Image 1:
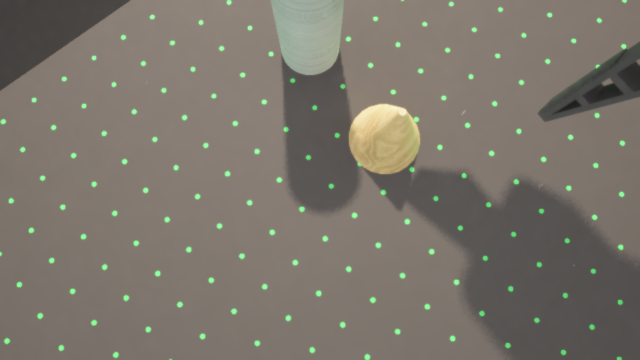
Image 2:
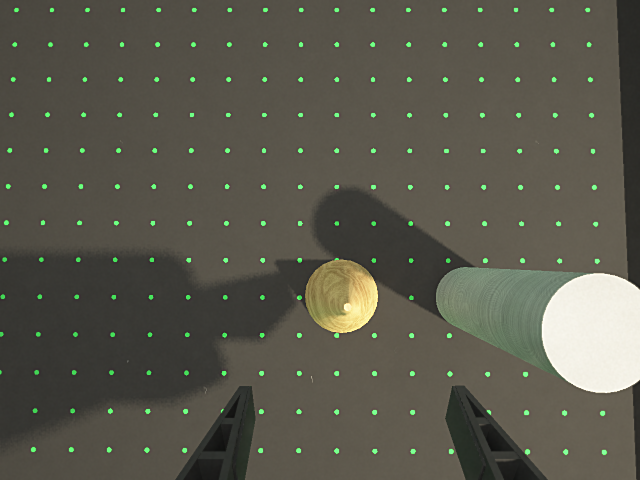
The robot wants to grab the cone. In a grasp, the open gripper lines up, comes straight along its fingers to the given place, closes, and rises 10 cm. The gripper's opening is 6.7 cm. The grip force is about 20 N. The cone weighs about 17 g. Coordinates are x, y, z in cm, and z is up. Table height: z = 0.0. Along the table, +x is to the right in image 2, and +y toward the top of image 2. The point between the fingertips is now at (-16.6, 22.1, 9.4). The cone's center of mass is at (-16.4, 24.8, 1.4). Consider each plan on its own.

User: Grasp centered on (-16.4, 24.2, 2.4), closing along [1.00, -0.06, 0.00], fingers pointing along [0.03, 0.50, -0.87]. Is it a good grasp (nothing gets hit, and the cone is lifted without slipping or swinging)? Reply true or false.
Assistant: true

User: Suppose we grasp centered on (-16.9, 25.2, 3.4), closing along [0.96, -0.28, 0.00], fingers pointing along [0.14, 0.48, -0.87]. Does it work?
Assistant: Yes.
